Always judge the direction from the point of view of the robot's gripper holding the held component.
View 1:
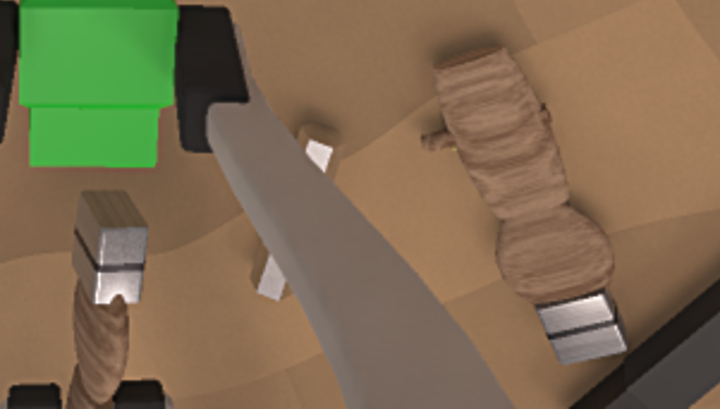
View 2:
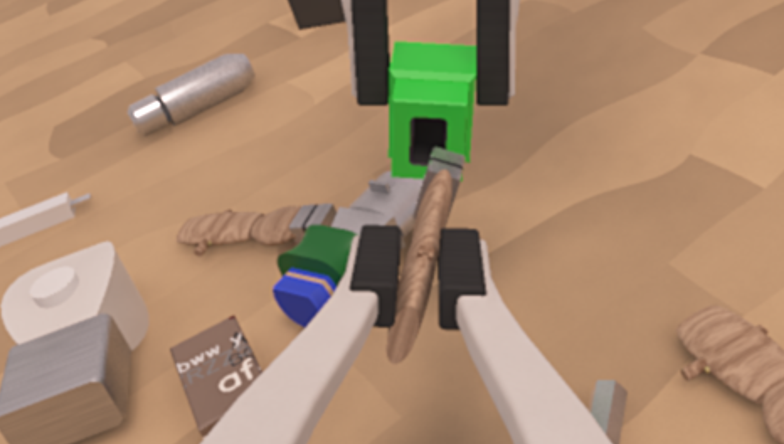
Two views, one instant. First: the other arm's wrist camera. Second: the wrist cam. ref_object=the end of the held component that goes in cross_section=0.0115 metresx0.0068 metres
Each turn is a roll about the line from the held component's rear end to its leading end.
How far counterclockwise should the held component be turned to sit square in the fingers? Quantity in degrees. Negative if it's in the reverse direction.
13
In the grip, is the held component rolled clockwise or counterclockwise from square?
Clockwise
